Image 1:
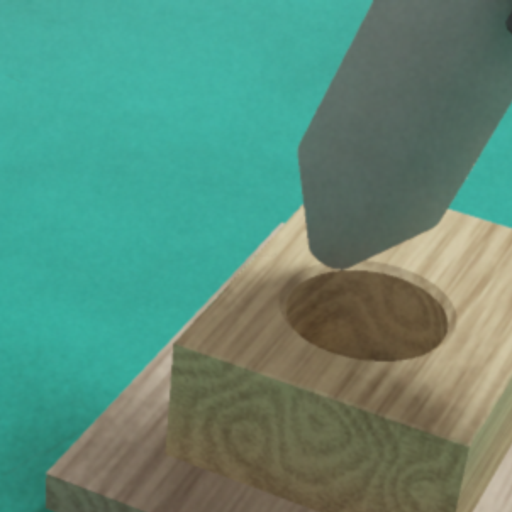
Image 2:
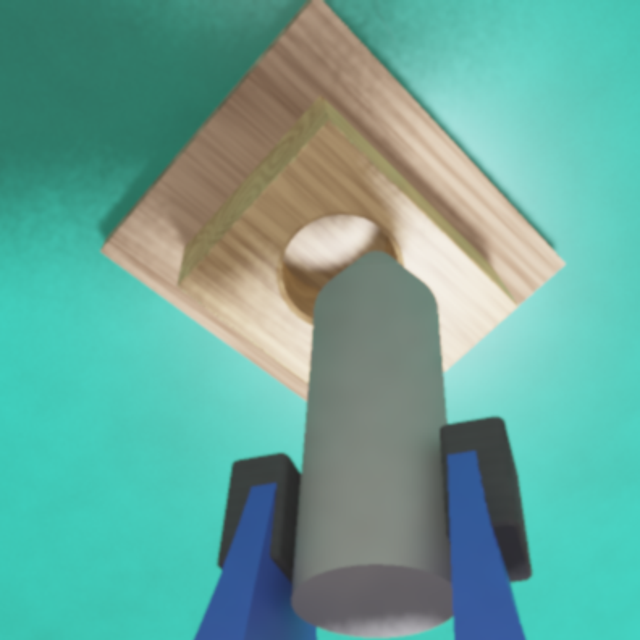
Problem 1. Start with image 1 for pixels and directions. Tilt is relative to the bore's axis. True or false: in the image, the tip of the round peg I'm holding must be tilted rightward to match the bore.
True
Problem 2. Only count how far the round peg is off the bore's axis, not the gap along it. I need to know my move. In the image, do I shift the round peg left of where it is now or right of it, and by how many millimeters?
Right of it, 7.2 mm
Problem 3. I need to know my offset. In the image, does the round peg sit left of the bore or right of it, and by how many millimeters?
Left of it, 7.2 mm
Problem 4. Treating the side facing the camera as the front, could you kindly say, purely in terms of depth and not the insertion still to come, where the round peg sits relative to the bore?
Behind it
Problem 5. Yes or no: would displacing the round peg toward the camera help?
Yes
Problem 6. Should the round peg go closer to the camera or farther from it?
Closer
